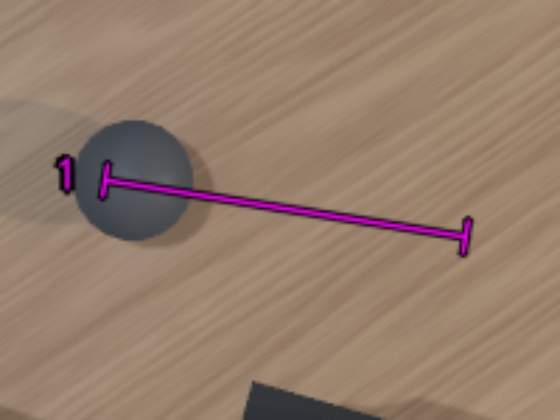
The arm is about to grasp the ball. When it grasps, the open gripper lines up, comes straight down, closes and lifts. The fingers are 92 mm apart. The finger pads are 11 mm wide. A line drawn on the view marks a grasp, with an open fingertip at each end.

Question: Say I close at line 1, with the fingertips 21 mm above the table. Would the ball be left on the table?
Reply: Yes
